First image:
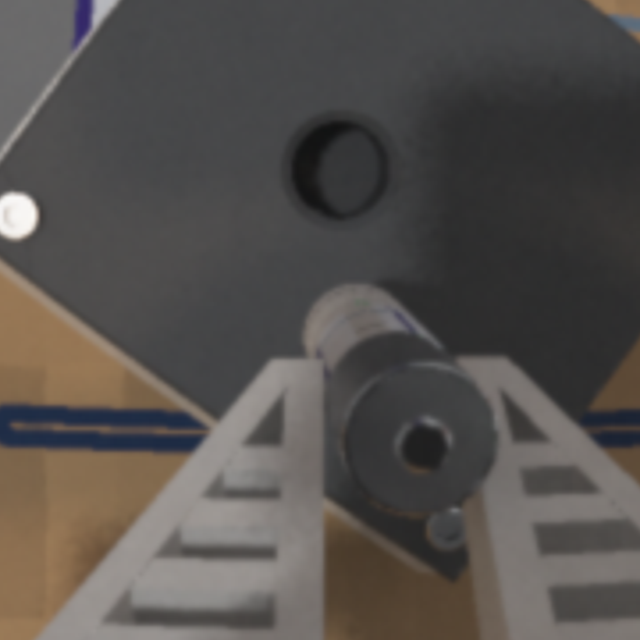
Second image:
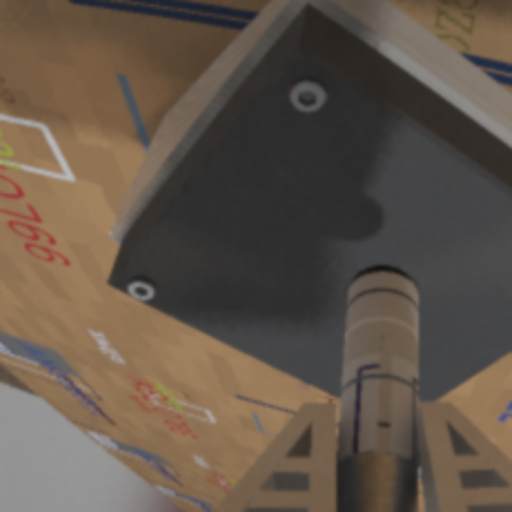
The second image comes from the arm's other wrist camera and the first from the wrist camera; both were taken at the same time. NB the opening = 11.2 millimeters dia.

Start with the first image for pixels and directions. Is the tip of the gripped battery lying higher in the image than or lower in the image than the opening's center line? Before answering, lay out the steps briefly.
Tip at (356, 335), opening at (341, 170)
Gap along the axis ≈ 15.4 mm
Pushed straight in, it lands at (344, 314)
Its miss has a component of 144.1 px toward the bottom of the picture
Scale that way ≈ 8.91 px/mm
Offset = 144.1 / 8.91 = 16.2 mm
Answer: lower
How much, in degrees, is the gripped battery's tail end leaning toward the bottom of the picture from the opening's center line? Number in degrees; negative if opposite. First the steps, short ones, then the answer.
Tip at (356, 335)
30 mm back along its center line: (394, 397)
If it were straight, that would be at (391, 395)
The difference has a component of 2.5 px toward the bottom of the picture
At about 12.83 px/mm, that's 2.5 / 12.83 = 0.2 mm
Its tail end leans asin(0.2 / 30) = 0° that way
Answer: 0
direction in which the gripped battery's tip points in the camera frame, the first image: [-0.07, 0.03, 1.00]
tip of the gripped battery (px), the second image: (383, 294)
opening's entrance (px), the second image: (382, 291)
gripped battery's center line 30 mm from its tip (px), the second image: (377, 469)
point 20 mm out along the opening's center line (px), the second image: (380, 382)
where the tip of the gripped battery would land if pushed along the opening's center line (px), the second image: (384, 225)
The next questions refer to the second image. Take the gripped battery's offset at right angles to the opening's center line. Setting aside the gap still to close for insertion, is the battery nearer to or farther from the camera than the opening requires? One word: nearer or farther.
nearer
